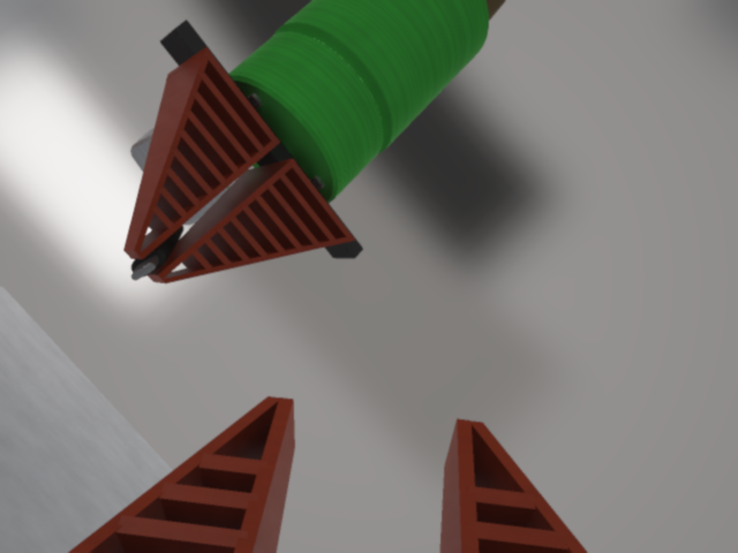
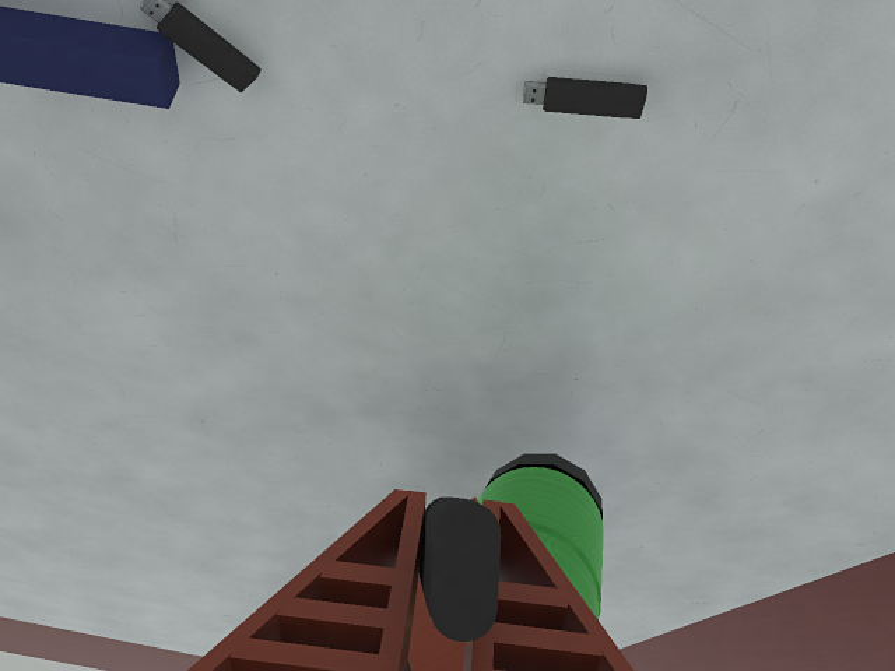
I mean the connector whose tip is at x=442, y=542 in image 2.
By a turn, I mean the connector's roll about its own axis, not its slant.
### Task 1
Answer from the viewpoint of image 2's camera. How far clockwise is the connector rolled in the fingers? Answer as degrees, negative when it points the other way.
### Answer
-3
